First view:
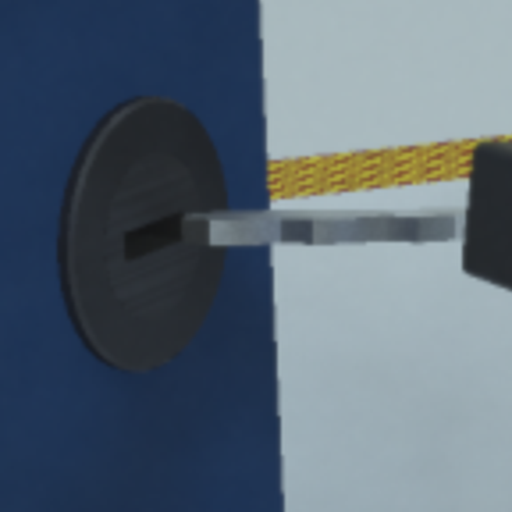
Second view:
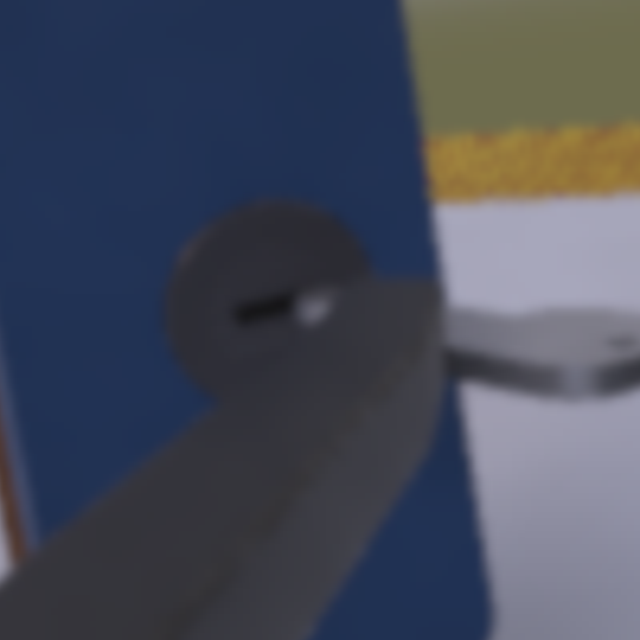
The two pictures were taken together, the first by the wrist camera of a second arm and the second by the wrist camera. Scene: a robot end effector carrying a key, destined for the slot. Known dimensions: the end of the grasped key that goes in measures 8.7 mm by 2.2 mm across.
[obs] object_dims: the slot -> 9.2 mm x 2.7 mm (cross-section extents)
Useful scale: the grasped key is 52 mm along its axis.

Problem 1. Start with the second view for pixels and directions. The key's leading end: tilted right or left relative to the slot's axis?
Left

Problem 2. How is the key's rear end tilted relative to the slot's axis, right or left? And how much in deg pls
24° right

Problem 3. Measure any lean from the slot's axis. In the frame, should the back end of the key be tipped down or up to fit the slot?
down

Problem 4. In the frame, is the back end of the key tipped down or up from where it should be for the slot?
up

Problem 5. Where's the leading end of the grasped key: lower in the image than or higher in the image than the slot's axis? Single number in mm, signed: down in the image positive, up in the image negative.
-0.4

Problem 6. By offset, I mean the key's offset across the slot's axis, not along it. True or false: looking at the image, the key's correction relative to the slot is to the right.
False

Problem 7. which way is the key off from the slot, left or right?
right

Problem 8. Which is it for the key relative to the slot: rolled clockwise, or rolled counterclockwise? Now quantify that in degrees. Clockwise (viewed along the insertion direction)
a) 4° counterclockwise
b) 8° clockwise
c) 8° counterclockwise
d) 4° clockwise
b

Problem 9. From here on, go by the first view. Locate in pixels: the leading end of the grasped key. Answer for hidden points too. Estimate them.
(184, 228)

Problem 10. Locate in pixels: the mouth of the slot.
(154, 236)

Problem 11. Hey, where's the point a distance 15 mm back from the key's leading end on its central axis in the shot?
(350, 226)

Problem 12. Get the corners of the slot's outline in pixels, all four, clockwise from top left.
(122, 233), (183, 210), (185, 239), (125, 263)

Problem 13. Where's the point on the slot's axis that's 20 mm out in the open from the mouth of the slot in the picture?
(345, 258)

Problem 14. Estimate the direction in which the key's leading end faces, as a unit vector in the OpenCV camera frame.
[-0.98, -0.02, 0.17]

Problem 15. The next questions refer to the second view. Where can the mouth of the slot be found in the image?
(274, 306)

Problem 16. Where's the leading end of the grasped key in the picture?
(307, 301)

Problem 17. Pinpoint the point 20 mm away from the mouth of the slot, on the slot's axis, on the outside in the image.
(320, 353)

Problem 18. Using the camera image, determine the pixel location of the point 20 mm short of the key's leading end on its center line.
(427, 323)

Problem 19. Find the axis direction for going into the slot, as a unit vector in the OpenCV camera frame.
[-0.40, -0.11, 0.91]

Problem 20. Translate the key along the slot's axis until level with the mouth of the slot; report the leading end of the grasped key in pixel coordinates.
(305, 299)

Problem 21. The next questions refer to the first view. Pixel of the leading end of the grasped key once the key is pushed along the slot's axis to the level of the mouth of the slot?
(178, 227)
